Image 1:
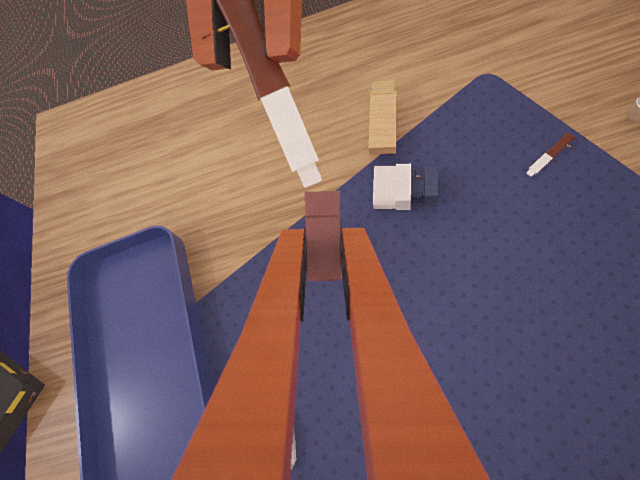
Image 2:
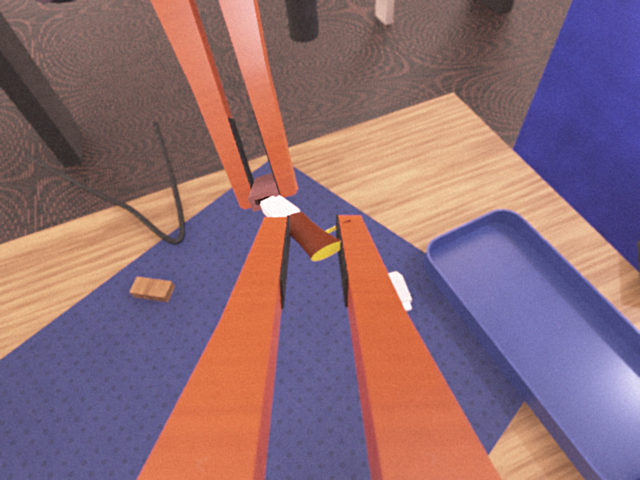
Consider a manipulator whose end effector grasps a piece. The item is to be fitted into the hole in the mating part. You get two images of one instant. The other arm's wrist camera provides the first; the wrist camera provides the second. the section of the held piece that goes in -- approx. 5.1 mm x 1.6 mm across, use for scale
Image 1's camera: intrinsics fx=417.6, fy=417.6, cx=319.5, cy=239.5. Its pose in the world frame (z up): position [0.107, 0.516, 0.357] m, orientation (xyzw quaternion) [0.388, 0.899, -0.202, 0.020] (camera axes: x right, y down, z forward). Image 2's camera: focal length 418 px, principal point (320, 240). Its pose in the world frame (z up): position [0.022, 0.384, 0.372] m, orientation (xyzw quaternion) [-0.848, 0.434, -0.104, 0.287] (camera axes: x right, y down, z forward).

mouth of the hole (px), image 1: (322, 191)
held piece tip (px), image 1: (313, 184)
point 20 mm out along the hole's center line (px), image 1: (320, 114)
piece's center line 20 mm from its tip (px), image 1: (282, 113)
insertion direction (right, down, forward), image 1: [0.02, 0.99, 0.14]
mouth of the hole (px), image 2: (262, 201)
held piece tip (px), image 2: (267, 200)
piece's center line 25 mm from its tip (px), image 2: (289, 219)
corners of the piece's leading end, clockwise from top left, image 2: (260, 201), (273, 195), (274, 199), (261, 205)
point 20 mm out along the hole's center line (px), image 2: (256, 223)
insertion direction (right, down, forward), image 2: [-0.02, -0.44, 0.90]
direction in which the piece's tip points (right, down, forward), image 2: [-0.38, -0.31, 0.87]
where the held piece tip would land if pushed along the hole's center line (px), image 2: (268, 198)
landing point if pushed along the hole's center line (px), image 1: (313, 191)
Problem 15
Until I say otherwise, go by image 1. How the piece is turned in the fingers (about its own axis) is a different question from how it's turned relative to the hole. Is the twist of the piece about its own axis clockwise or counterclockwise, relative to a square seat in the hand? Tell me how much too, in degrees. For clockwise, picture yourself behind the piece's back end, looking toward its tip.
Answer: 19 degrees counterclockwise
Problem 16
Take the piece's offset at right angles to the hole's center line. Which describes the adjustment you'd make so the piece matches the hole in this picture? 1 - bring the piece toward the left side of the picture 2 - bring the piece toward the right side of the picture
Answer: 2
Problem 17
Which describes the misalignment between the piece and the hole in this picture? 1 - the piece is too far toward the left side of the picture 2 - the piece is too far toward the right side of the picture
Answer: 1
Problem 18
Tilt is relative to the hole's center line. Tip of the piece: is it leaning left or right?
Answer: Right.
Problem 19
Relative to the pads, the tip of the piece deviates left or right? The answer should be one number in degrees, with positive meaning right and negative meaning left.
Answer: 21
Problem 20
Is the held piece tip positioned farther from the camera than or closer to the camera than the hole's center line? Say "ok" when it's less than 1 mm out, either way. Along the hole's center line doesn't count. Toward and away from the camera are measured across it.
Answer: ok
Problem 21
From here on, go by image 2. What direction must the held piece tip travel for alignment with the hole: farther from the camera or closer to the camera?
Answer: farther
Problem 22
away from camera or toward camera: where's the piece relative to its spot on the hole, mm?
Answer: toward camera, 1.5 mm
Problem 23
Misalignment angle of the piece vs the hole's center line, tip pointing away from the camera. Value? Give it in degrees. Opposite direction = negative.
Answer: 13
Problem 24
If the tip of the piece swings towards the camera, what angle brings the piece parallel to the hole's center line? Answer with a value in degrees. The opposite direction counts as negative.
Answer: 13
